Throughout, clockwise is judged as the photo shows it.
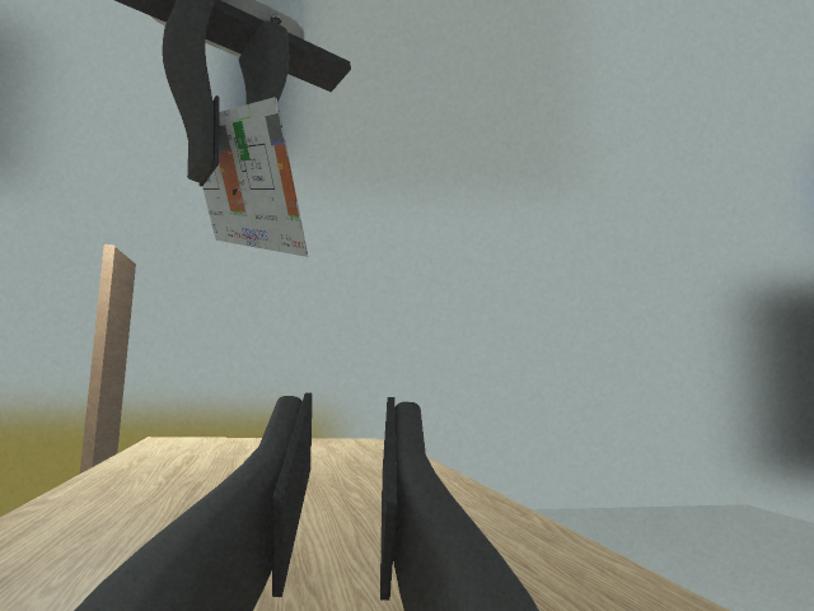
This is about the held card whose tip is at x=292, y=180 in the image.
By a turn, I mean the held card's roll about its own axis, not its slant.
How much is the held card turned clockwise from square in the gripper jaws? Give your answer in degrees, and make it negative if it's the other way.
-25

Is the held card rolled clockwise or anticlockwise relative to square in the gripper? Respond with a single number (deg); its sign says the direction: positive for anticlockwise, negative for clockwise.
25
